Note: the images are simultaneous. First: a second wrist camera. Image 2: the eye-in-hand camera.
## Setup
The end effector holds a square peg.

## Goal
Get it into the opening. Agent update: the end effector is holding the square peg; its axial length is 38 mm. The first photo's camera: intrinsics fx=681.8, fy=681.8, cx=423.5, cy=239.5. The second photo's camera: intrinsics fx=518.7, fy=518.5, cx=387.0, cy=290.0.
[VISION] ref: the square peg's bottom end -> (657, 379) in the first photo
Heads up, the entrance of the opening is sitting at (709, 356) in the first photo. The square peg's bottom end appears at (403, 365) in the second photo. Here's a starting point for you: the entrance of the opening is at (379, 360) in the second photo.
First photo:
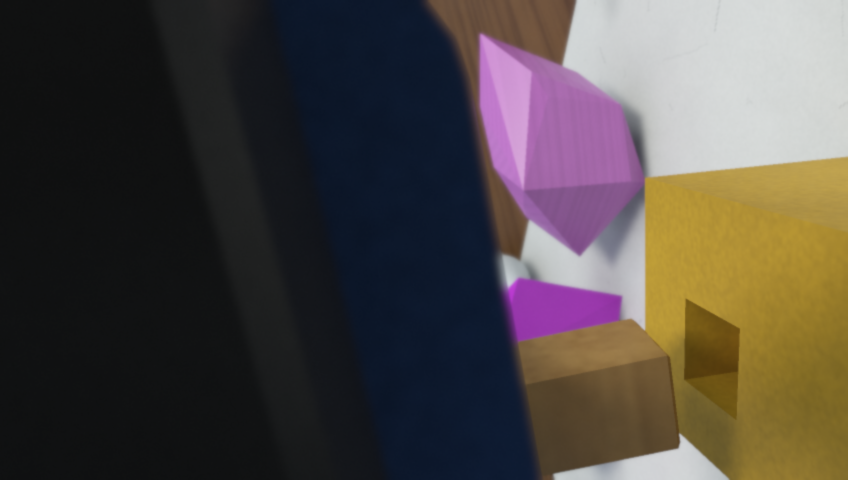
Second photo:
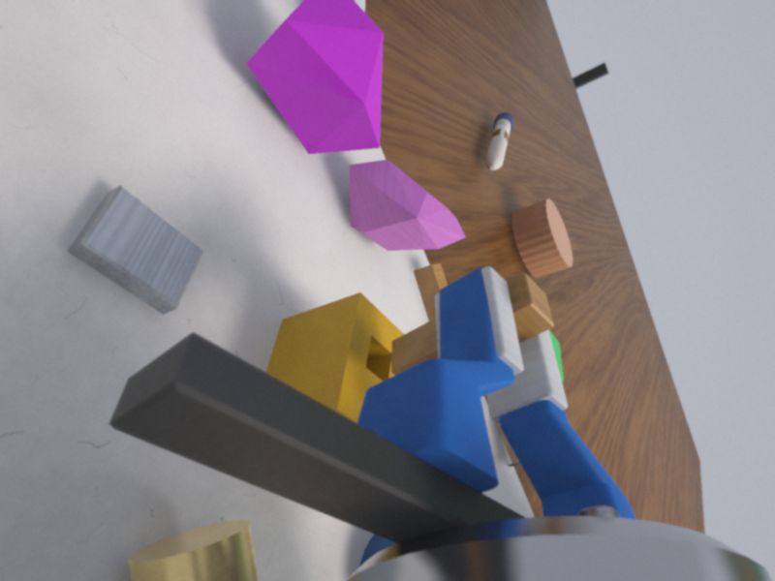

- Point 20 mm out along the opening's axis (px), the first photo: (528, 383)
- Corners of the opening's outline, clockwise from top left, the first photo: (685, 298), (739, 328), (736, 420), (684, 379)
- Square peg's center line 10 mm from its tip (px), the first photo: (558, 399)
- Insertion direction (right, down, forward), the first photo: [0.98, -0.11, 0.15]
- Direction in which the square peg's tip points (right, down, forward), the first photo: [0.98, -0.20, -0.01]
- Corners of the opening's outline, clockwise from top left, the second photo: (371, 335), (392, 353), (387, 385), (365, 367)
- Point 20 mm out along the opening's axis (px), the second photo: (446, 342)
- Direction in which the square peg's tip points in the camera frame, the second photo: [-0.75, 0.45, 0.49]
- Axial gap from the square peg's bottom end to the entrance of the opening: 7.8 mm
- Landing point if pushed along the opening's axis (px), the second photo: (378, 371)
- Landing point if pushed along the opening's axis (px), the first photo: (729, 368)

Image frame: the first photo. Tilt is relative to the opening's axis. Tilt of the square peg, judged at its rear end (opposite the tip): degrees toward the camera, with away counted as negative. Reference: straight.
-10°

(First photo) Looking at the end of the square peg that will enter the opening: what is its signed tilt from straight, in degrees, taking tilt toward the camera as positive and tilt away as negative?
10°

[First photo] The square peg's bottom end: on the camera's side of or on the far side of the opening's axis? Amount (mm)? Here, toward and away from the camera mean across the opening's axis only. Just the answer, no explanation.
Camera's side, 3.2 mm

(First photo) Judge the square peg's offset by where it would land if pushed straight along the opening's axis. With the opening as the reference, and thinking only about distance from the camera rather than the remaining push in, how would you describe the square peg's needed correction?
Further from the camera

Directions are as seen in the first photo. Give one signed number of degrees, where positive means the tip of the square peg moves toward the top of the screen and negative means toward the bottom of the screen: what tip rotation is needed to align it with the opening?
-3

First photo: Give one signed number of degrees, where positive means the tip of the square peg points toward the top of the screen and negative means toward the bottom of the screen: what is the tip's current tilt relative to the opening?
3

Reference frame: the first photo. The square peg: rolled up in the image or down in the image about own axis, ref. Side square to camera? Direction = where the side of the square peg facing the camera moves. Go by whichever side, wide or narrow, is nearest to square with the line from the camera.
Down

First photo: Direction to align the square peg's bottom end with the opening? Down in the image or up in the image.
Up

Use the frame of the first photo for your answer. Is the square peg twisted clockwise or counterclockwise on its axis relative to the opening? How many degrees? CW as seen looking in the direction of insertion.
0°

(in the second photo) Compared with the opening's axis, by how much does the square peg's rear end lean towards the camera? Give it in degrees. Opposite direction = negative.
1

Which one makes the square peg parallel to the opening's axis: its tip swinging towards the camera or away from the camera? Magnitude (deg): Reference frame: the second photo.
Towards, 1°
